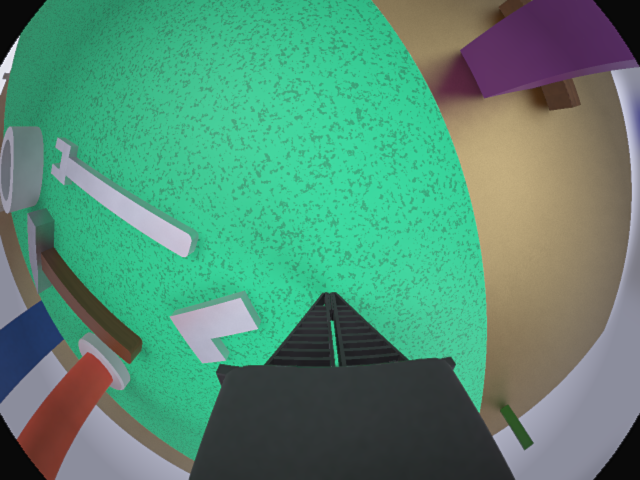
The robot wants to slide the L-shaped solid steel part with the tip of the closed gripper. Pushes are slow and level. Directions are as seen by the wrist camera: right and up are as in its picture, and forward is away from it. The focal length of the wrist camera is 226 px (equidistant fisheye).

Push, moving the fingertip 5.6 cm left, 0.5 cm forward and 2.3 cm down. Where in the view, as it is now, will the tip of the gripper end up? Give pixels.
(250, 324)

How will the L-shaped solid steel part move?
It slides along with almost no turn.

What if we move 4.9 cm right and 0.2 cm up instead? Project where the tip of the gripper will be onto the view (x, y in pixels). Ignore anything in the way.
(401, 292)
